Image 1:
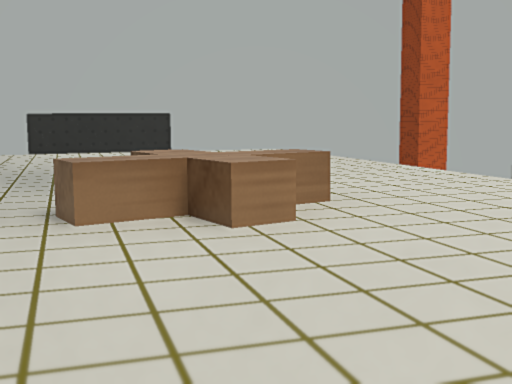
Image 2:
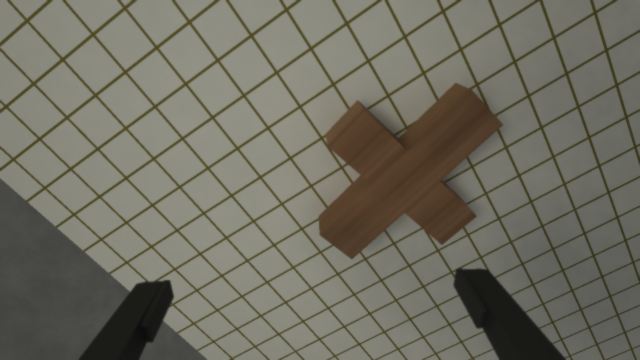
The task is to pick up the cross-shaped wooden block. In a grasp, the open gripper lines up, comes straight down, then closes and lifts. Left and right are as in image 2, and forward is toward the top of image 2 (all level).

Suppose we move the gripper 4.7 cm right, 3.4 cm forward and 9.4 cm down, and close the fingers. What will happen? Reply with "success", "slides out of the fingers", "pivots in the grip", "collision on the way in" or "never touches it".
slides out of the fingers

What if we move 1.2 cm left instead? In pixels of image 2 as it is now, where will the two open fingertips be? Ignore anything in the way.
(130, 288) and (413, 277)

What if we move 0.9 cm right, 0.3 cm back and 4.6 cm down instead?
(233, 214) and (432, 207)

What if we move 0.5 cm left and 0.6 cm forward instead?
(151, 270) and (440, 259)

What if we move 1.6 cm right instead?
(229, 286) and (508, 275)

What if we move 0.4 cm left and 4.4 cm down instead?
(198, 212) and (403, 205)

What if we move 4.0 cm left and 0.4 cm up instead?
(18, 301) and (316, 290)

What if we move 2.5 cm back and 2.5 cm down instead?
(205, 296) and (419, 287)
